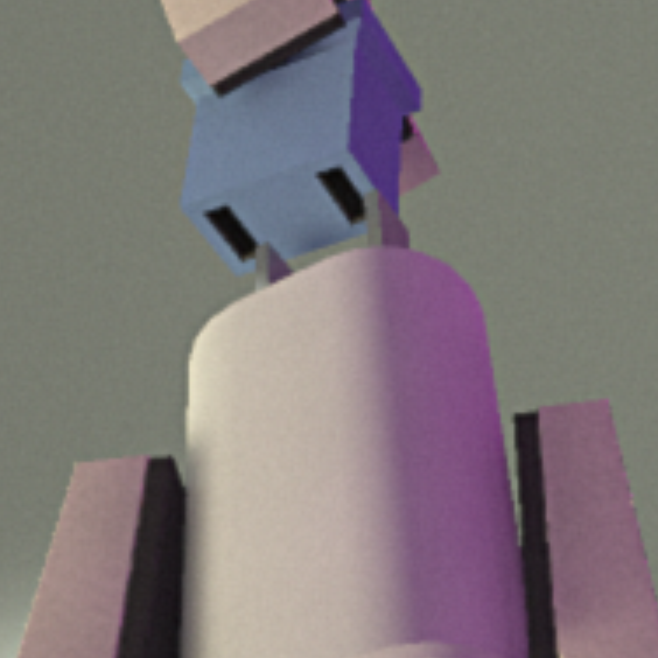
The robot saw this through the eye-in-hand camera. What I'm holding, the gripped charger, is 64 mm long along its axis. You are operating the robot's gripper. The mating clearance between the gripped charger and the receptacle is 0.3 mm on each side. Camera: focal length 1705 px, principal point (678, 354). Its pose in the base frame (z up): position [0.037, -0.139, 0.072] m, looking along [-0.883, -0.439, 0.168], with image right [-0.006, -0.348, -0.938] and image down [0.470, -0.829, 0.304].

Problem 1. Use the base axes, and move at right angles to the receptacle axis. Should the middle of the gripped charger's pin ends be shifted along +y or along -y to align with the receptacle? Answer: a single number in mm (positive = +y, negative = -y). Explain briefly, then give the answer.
Move right ≈ -4.4 mm, along [-0.16, -0.51, -0.85]
Move farther from the camera ≈ -1.4 mm, along [-0.31, -0.79, 0.53]
y: -4.4 × -0.51 + -1.4 × -0.79 = 3.4 mm
So: +3.4
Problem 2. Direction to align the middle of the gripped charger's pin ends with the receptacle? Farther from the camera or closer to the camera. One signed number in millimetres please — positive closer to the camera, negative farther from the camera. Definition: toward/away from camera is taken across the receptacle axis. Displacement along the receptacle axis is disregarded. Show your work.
Tip at (332, 236), receptacle at (290, 214)
Gap along the axis ≈ 1.0 mm
Pushed straight in, it lands at (332, 229)
Its miss has a component of 10.2 px farther from the camera
Scale that way ≈ 7.12 px/mm
Offset = 10.2 / 7.12 = 1.4 mm
So: +1.4
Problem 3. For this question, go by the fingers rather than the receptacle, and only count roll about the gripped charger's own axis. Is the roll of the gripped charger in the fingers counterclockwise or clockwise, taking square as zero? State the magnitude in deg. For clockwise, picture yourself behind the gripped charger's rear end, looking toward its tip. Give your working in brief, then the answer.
Across its tip, its midline runs from (272, 265) to (392, 207)
Square in the fingers, that would run from (262, 247) to (400, 225)
So it's rolled about 21° counterclockwise
So: counterclockwise, 21°
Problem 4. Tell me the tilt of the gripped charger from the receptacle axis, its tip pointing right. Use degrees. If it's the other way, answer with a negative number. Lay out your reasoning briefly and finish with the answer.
Tip at (332, 236)
50 mm back along its center line: (355, 616)
If it were straight, that would be at (299, 651)
The difference has a component of 51.6 px right
At about 12.38 px/mm, that's 51.6 / 12.38 = 4.2 mm
Its rear end leans asin(4.2 / 50) = 5° that way, so its tip points left
So: -5
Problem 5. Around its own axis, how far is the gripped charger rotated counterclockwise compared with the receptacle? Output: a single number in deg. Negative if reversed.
+3
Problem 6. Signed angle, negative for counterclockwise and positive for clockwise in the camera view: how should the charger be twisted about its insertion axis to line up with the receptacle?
3°
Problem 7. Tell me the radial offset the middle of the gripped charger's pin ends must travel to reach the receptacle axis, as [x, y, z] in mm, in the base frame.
[1.1, 3.3, 3.0]
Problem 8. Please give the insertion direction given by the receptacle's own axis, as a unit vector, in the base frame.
[-0.94, 0.34, -0.03]
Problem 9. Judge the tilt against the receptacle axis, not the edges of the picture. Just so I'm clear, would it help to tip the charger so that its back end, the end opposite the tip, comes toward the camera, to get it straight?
No
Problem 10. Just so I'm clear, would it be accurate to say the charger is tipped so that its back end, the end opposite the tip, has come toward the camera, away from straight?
Yes
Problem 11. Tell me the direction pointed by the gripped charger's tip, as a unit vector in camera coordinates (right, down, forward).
[-0.18, -0.67, 0.72]
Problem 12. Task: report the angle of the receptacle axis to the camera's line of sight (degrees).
43°
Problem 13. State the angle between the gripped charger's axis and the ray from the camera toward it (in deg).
38°
